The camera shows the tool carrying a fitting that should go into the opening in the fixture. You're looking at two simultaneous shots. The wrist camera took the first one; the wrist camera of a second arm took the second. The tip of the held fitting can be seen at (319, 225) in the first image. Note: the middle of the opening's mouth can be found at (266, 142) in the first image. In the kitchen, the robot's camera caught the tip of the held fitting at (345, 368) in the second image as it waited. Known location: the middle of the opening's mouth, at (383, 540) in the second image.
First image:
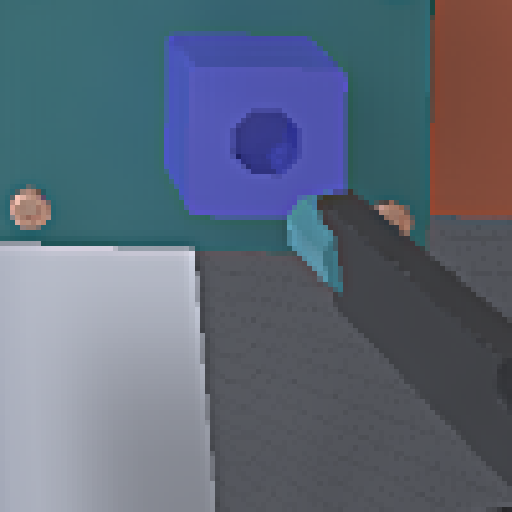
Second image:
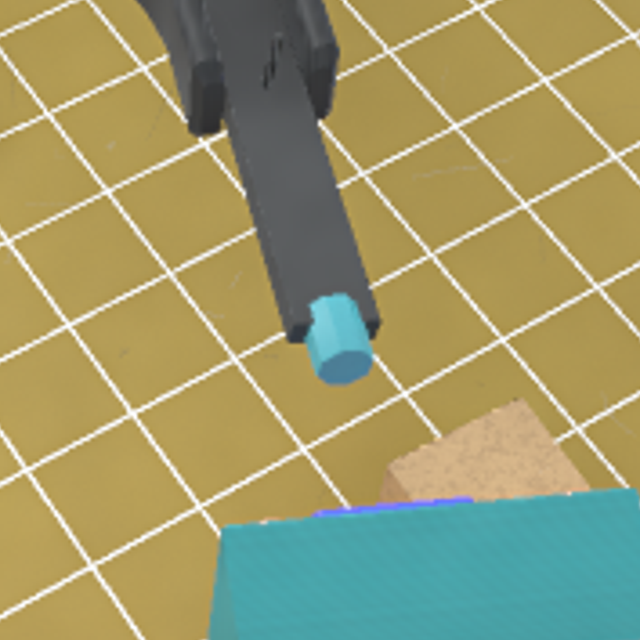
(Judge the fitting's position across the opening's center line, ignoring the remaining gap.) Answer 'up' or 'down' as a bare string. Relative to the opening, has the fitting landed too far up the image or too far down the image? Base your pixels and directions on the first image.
up
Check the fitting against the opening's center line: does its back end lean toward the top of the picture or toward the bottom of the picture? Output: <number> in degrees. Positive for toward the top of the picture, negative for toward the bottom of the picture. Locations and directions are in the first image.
4
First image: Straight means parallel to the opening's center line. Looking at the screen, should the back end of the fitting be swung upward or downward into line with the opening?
downward
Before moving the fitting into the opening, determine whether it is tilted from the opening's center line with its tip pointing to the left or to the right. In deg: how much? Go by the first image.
6° left
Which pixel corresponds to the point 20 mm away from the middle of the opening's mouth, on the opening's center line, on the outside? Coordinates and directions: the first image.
(322, 218)
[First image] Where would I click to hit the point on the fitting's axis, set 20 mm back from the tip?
(416, 315)
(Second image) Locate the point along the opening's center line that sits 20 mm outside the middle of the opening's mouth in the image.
(355, 396)
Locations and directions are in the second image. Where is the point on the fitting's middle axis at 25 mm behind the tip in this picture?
(299, 217)
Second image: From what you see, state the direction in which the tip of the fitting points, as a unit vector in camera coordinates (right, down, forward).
[0.17, 0.80, -0.58]
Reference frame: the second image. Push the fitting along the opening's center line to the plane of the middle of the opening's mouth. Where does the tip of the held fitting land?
(378, 535)
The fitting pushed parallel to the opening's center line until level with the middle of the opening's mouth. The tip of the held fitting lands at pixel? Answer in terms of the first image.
(254, 136)
